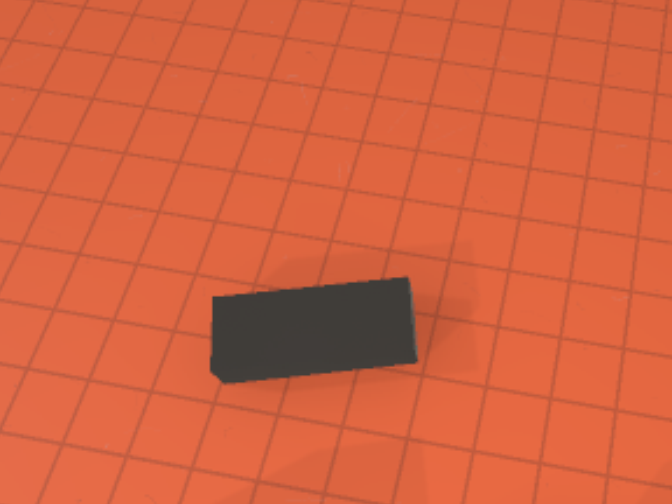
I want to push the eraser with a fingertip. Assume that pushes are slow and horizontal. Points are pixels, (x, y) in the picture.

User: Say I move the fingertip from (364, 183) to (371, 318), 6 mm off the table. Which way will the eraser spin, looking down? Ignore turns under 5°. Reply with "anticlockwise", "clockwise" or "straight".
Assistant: clockwise
